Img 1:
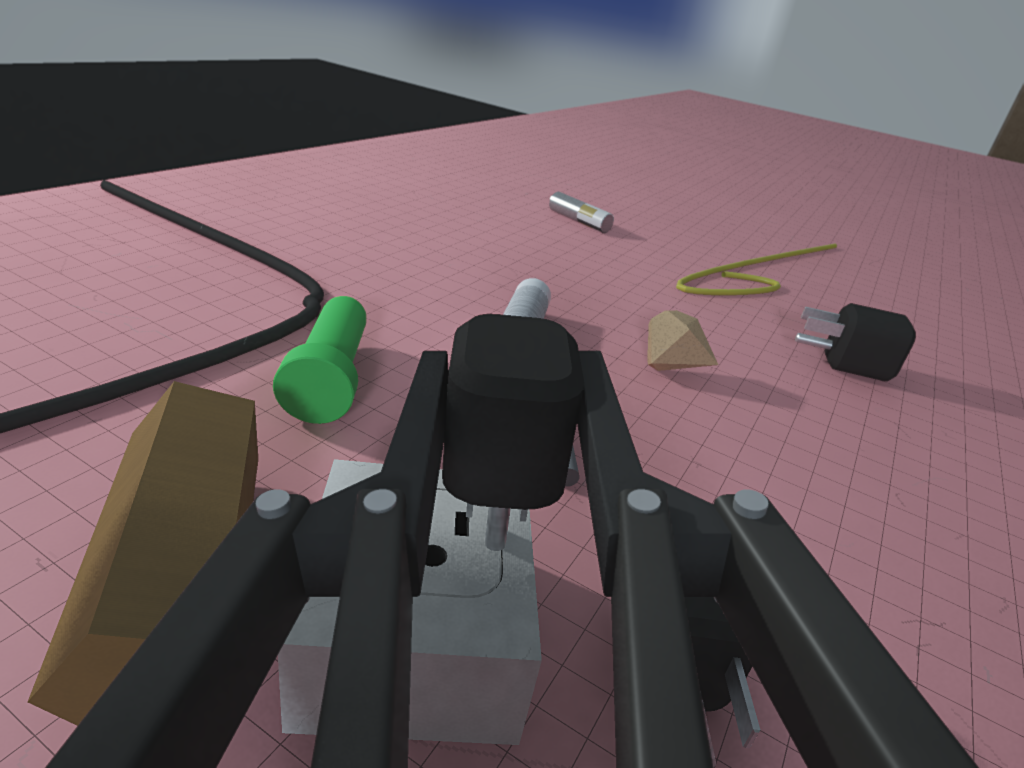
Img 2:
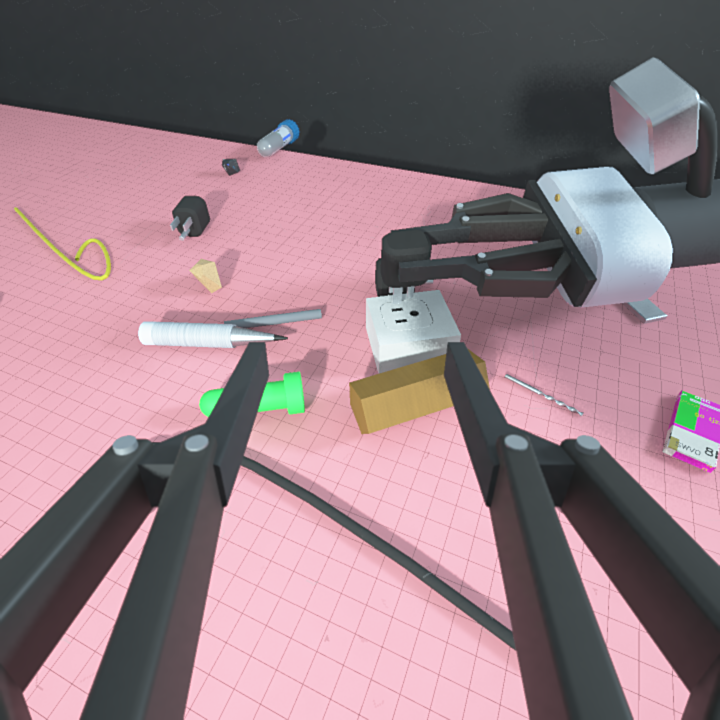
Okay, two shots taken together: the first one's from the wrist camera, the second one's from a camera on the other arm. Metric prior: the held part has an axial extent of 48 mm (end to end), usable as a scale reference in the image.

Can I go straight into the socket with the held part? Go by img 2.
No. Swing the held part's back end 2.3° away from the viewer, pivoting on its lower end. Move the held part 4.0 mm to the right and 13.2 mm toward the viewer. Then guide it straight in.
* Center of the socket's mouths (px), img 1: (434, 536)
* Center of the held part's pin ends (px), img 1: (495, 526)
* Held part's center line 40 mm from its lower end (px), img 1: (513, 380)
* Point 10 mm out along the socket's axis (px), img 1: (438, 504)
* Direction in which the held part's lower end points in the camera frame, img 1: [-0.10, 0.85, 0.52]
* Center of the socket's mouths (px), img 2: (406, 314)
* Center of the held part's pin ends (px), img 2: (402, 297)
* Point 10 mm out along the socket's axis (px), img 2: (407, 303)
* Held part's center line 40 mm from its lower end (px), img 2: (405, 250)
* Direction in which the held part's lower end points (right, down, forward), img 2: [0.01, 0.66, 0.75]
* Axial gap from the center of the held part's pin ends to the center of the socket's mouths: 4.8 mm
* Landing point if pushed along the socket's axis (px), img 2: (401, 302)
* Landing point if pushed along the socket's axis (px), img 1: (492, 541)
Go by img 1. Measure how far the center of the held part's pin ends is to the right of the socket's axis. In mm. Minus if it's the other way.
+13.8
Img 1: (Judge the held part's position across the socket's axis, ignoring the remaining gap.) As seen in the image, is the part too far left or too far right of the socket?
Too far right
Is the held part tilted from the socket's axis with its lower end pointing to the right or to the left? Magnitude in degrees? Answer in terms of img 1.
Right, 2.4°
